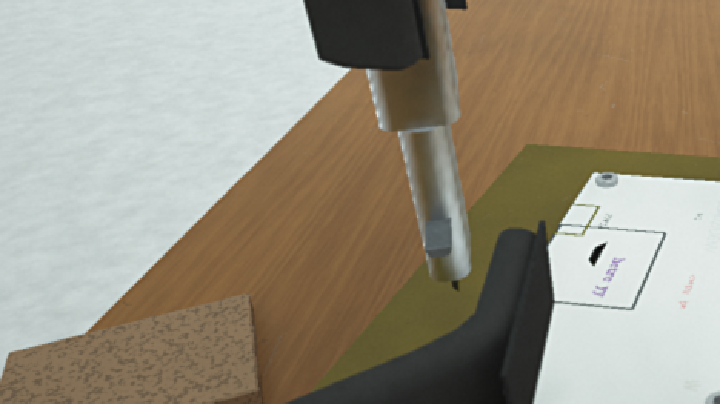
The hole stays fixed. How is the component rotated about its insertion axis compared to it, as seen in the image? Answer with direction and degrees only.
counterclockwise 24 degrees

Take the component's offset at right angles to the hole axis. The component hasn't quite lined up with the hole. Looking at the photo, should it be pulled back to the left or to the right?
It should be pulled back to the right.

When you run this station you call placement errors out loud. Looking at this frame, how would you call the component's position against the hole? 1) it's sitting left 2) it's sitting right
1

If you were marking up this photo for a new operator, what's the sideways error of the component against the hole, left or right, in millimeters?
Left, 32.3 mm

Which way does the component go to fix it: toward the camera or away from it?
Away from the camera, 4.5 mm.

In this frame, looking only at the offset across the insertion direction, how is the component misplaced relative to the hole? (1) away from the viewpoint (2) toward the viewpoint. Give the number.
2

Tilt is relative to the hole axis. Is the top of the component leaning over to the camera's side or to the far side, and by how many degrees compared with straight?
To the camera's side, 10 degrees.
